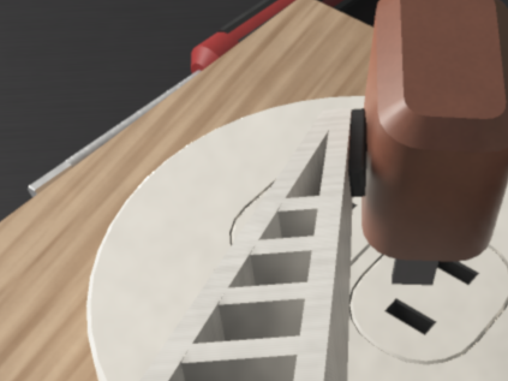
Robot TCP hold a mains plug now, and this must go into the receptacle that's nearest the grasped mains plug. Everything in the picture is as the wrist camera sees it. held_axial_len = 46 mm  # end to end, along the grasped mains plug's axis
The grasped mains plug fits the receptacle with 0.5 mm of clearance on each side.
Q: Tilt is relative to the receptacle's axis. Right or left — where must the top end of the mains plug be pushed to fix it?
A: It must be pushed to the left.

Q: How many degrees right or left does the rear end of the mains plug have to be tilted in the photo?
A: 5.2° left.

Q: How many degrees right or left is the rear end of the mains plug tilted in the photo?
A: 5.2° right.

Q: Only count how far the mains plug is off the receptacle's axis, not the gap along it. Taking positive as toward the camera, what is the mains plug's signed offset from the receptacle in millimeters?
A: +3.0 mm

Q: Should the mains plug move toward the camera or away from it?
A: away

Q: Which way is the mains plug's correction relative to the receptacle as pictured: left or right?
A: Right

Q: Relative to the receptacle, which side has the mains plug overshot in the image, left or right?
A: Left

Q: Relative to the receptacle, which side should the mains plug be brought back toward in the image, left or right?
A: Right

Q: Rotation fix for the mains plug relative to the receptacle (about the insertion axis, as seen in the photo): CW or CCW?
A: CW

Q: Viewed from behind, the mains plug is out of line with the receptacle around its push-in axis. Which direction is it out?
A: Counterclockwise

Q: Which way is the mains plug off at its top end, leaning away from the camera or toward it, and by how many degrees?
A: Toward the camera, 7.2°

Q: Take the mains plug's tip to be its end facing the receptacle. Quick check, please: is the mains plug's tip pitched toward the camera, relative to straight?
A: No
